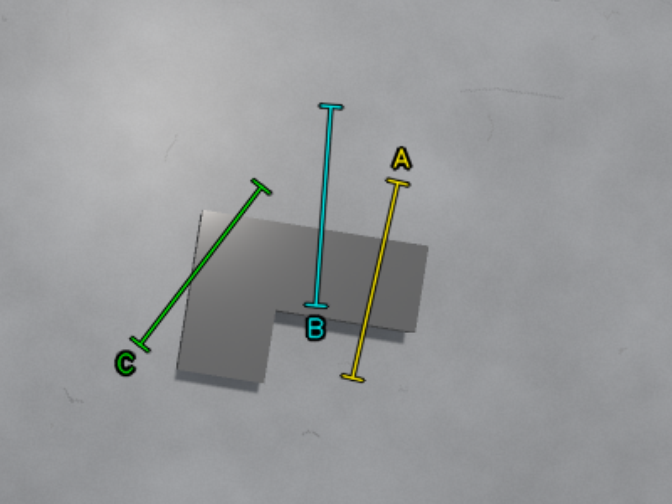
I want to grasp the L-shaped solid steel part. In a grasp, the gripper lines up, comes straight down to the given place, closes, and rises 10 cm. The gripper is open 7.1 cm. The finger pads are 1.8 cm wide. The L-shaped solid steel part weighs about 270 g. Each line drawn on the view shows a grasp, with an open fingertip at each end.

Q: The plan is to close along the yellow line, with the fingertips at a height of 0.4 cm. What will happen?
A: It's held firmly, and lifts cleanly.
